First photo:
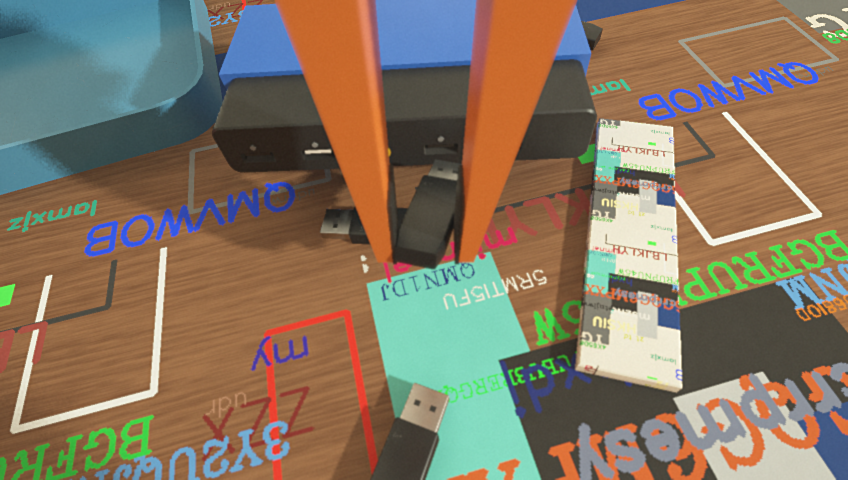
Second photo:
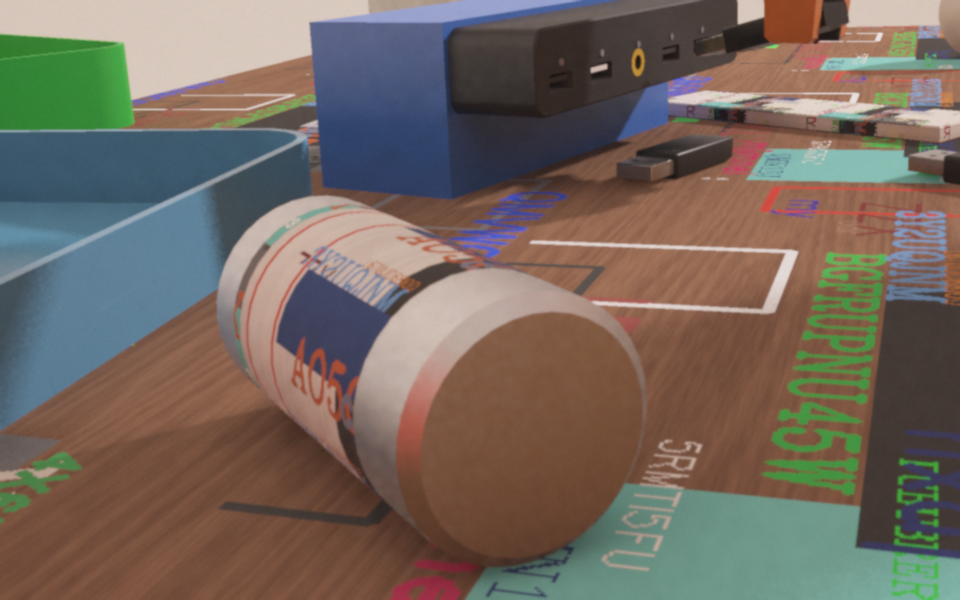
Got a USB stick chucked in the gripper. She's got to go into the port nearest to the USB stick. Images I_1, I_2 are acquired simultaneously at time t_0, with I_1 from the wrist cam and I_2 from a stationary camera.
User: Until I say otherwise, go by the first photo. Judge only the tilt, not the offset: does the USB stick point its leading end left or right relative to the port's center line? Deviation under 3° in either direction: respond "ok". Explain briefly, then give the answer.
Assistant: Leading end at (450, 167)
30 mm back along its center line: (430, 220)
If it were straight, that would be at (453, 237)
The difference has a component of 22.6 px left
At about 3.2 px/mm, that's 22.6 / 3.2 = 7.1 mm
Its rear end leans asin(7.1 / 30) = 14° that way, so its leading end points right
=> right
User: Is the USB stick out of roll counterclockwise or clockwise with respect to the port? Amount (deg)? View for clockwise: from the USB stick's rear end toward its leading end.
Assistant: 4° clockwise
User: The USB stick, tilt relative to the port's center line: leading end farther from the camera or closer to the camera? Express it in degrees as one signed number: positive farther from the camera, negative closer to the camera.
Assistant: 15
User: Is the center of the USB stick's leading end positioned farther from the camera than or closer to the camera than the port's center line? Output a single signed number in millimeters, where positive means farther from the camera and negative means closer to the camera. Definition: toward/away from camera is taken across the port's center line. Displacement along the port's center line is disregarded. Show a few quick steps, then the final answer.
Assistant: The first photo: leading end at (450, 167), port at (441, 149)
The second photo: leading end at (706, 48), port at (671, 53)
Let g be the gap along the axis, d the offset away from the first photo's camera, and s the offset to the right in the first photo
s ≈ 3.3 mm
In the first photo it looks 6.4 mm out along the axis: 0.71 g + 0.7 d - 0.01 s = 6.4
In the second photo it looks -1.8 mm across the axis (down is positive): 0.99 d - 0.11 s = -1.8
Solving: g = 10.5 mm, d = -1.5 mm
=> -1.5
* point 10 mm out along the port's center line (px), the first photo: (441, 169)
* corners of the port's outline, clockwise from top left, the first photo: (423, 145), (458, 143), (458, 153), (424, 154)
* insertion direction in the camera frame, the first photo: [0.00, -0.82, 0.57]
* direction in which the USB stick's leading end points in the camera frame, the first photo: [0.25, -0.64, 0.72]
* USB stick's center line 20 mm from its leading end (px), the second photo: (758, 34)
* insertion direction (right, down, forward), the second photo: [-0.83, -0.12, 0.54]
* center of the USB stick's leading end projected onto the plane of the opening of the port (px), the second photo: (675, 48)
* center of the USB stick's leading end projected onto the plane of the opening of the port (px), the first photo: (450, 145)
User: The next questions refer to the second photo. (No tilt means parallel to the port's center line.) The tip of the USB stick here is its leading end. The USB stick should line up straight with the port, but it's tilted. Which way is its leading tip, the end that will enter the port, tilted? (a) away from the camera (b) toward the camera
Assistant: a
